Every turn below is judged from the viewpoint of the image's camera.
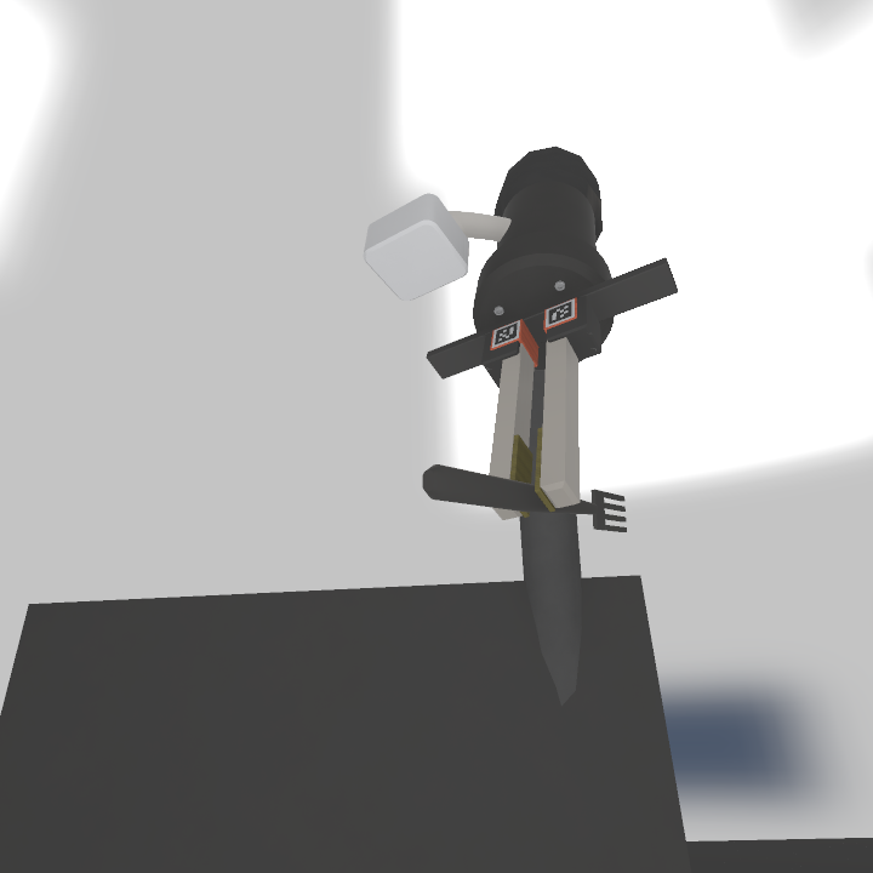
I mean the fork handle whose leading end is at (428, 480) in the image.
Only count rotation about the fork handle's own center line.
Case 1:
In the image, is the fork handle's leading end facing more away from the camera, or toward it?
Toward

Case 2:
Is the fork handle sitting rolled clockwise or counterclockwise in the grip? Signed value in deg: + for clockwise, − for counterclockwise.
9

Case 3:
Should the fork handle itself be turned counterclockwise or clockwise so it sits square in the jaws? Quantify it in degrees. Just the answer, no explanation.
Counterclockwise, 9°
